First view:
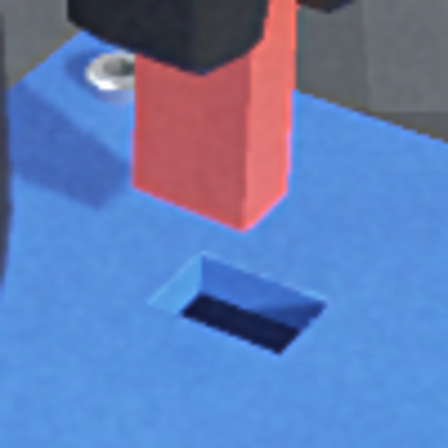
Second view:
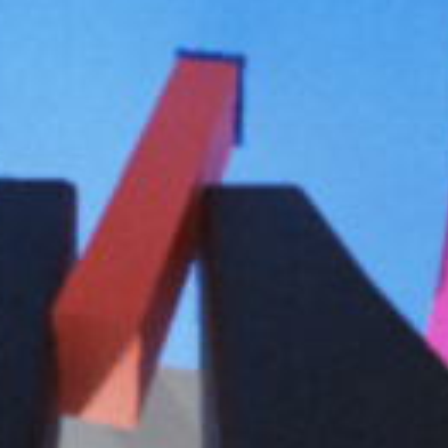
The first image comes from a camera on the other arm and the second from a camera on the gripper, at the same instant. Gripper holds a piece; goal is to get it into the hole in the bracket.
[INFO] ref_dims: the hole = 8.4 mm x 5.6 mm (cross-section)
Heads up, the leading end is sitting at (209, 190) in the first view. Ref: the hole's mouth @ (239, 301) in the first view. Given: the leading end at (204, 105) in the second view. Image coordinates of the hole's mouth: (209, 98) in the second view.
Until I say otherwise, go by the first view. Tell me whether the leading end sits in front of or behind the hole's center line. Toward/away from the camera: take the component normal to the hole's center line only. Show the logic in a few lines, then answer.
The first view: leading end at (209, 190), hole at (239, 301)
The second view: leading end at (204, 105), hole at (209, 98)
Let g be the gap along the axis, d the offset away from the first view's camera, and s the offset to the right in the first view
s ≈ -1.9 mm
In the first view it looks 6.0 mm out along the axis: 0.8 g + 0.6 d = 6.0
In the second view it looks 0.6 mm out along the axis: 0.48 g - 0.64 d + 0.61 s = 0.6
Solving: g = 6.1 mm, d = 1.8 mm
=> Behind

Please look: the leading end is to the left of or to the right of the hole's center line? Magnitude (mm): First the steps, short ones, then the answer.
Leading end at (209, 190), hole at (239, 301)
Gap along the axis ≈ 6.2 mm
Pushed straight in, it lands at (206, 280)
Its miss has a component of 34.5 px to the left
Scale that way ≈ 17.79 px/mm
Offset = 34.5 / 17.79 = 1.9 mm
=> Left, 1.9 mm

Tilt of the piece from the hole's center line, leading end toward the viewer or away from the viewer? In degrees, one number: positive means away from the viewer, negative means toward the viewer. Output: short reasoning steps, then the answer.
If it were straight, the piece would be seen about 55° from end-on
It's seen about 54° from end-on
Its tail end leans 55 - 54 = 1° toward the viewer, so its leading end points away from the viewer
=> 1

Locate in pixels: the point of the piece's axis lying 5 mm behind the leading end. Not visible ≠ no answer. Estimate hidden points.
(212, 115)

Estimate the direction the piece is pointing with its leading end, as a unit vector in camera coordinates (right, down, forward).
[-0.04, 0.90, 0.44]

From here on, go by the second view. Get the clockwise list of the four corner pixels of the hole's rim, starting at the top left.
(176, 48), (245, 54), (241, 147), (175, 140)

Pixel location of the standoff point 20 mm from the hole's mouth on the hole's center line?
(158, 233)

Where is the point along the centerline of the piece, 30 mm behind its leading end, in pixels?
(97, 365)

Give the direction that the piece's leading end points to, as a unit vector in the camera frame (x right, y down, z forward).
[0.30, -0.43, 0.85]

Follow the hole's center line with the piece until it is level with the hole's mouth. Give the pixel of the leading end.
(218, 70)

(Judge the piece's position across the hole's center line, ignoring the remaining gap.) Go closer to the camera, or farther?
Farther.

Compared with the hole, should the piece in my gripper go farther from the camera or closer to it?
It should go farther from the camera.
